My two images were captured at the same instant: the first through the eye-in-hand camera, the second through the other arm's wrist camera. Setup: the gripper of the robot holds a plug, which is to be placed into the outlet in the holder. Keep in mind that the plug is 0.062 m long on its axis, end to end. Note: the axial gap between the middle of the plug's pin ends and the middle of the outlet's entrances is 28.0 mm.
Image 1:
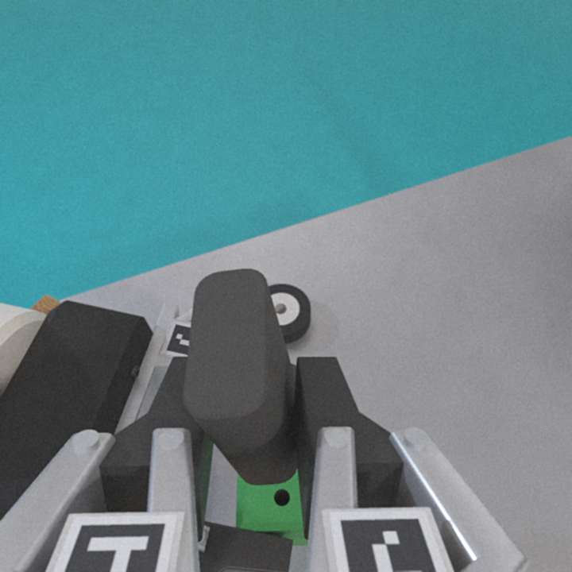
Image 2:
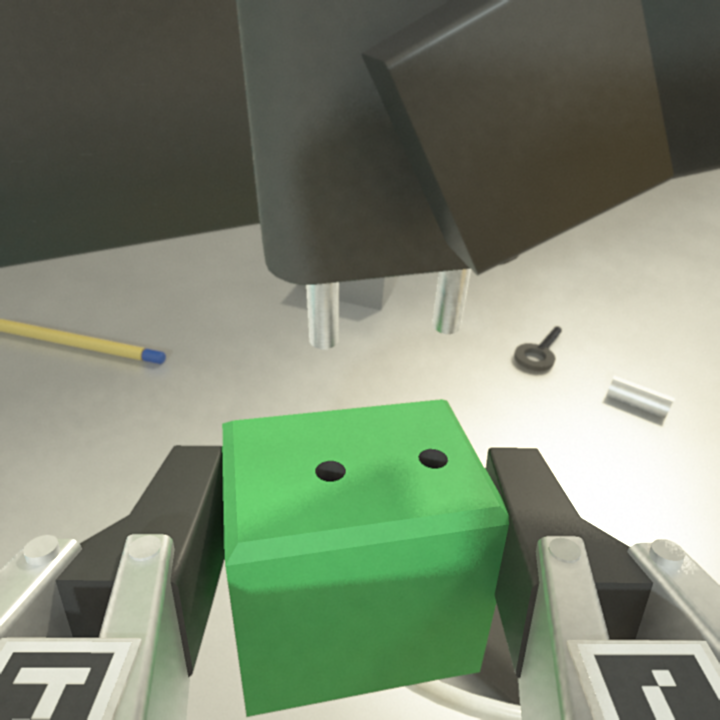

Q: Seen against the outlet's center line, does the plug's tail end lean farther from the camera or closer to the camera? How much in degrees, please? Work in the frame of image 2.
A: 10 degrees closer
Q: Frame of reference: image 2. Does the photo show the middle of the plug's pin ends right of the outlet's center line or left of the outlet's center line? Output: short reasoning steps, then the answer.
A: Leading end at (386, 334), outlet at (382, 464)
Gap along the axis ≈ 28.0 mm
Pushed straight in, it lands at (377, 472)
Its miss has a component of 4.3 px left
Scale that way ≈ 5.61 px/mm
Offset = 4.3 / 5.61 = 0.8 mm
Answer: Left
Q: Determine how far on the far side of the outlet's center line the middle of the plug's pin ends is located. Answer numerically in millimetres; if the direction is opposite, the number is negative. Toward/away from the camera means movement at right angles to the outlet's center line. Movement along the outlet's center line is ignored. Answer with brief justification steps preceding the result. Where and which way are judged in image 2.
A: Image 2: leading end at (386, 334), outlet at (382, 464)
Image 1: leading end at (277, 440), outlet at (281, 468)
Let g be the gap along the axis, d the offset away from image 2's camera, and s the offset to the right in image 2
s ≈ -0.8 mm
In image 2 it looks 19.4 mm out along the axis: 0.74 g + 0.67 d = 19.4
In image 1 it looks -1.9 mm across the axis (right is positive): 0.99 d - 0.16 s = -1.9
Solving: g = 28.1 mm, d = -2.0 mm
Answer: -2.0
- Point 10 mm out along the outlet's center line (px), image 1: (281, 460)
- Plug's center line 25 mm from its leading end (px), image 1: (261, 407)
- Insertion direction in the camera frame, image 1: [-0.03, 0.57, 0.82]
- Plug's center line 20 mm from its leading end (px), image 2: (393, 216)
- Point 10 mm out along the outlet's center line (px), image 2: (385, 420)
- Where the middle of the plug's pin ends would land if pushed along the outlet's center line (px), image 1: (276, 464)
